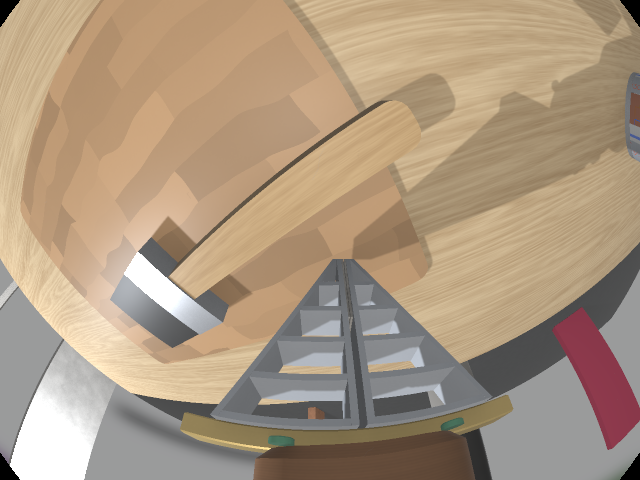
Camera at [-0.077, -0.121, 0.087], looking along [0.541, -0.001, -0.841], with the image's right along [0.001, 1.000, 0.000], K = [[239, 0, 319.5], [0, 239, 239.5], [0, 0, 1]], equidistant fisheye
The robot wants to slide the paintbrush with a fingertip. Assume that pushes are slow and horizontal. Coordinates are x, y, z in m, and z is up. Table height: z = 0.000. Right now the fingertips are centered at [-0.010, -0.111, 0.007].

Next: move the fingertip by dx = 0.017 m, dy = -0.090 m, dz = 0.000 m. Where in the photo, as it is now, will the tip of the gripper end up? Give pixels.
[174, 289]

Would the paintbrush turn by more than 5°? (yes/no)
no
